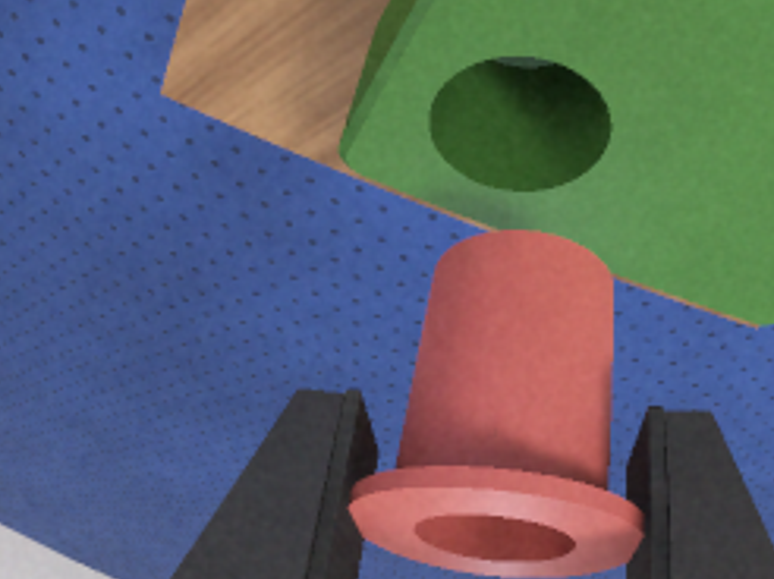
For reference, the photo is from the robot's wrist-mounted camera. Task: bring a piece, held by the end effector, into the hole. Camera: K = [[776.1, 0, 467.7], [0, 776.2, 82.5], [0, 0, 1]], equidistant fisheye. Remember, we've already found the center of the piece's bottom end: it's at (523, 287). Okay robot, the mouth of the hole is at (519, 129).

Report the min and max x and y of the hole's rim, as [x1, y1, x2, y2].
[428, 56, 611, 191]

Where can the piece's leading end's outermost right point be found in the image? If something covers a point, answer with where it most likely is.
(613, 294)

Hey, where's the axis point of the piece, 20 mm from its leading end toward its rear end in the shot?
(506, 439)

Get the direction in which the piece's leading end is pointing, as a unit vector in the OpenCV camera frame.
[0.13, -0.63, 0.77]

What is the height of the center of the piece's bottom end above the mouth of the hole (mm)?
13

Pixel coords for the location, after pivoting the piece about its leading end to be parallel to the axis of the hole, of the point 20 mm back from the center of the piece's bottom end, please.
(513, 440)

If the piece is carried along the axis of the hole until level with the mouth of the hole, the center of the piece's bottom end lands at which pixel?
(527, 204)

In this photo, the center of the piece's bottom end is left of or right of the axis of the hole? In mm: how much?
2 mm right

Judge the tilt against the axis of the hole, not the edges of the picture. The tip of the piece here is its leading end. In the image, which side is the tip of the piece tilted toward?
Right

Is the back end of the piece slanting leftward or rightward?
It slants leftward.

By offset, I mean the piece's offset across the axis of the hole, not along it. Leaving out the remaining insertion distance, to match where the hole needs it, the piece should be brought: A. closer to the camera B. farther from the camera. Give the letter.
A

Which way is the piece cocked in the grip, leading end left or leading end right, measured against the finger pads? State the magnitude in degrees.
2° right
